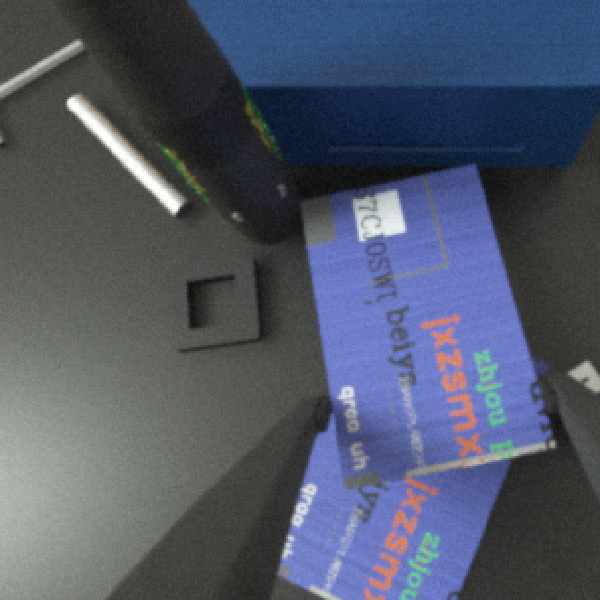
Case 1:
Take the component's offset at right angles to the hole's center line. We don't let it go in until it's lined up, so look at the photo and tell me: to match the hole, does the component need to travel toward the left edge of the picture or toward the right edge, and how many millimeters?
Toward the right edge, 10.1 mm
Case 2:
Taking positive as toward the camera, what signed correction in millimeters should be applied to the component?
+7.5 mm
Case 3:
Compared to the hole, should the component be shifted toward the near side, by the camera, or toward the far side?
Toward the near side, 7.5 mm.
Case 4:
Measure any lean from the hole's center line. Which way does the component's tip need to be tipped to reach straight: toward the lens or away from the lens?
Toward the lens, by 9.1°.
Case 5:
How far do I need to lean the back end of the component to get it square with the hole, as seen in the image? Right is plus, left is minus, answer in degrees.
-13.0°
